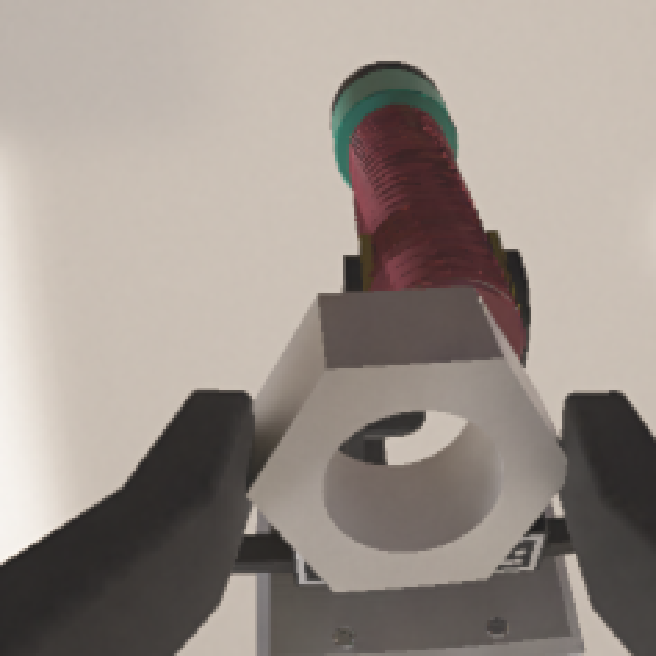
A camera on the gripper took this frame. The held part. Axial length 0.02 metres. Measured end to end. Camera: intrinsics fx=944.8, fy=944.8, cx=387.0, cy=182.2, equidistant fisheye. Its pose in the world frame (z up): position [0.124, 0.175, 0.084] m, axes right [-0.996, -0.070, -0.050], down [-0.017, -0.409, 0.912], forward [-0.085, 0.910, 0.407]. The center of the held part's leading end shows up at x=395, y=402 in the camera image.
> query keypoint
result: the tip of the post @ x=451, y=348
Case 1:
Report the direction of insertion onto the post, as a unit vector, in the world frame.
[0.01, 1.00, 0.05]
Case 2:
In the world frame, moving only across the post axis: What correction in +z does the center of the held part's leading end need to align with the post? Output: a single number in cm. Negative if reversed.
-0.76
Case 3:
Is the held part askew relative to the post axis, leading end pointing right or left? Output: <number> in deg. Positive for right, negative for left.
-2
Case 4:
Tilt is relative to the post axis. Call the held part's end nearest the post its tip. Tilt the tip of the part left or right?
Right
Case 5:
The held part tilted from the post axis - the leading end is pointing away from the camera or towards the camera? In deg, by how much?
0°
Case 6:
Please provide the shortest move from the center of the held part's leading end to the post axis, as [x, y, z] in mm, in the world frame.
[-8.3, 0.4, -7.6]
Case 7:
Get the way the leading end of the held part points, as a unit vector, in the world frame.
[0.04, 1.00, 0.06]
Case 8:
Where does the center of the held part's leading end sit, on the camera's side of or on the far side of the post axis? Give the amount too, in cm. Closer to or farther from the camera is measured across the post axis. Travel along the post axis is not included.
Far side, 0.54 cm
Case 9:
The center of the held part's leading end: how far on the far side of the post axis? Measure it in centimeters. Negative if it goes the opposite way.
0.54
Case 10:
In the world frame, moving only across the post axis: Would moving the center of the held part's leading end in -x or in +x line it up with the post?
-x
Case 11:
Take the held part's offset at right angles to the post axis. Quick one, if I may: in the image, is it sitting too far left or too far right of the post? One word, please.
left
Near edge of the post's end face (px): x=439, y=287
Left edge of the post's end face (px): x=380, y=363
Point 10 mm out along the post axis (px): x=460, y=385
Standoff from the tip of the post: 0.30 cm
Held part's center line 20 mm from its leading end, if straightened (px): x=408, y=486
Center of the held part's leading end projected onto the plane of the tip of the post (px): x=393, y=391
